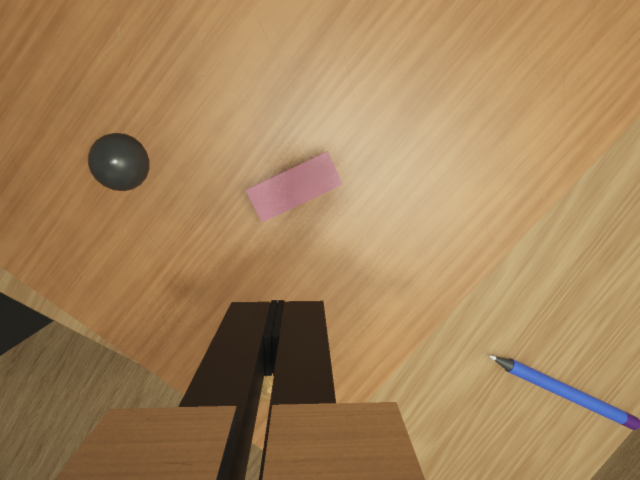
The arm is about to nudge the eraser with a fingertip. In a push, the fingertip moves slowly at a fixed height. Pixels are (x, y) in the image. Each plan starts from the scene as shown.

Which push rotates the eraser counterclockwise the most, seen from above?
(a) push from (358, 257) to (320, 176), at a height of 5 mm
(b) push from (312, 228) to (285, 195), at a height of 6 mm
(a)
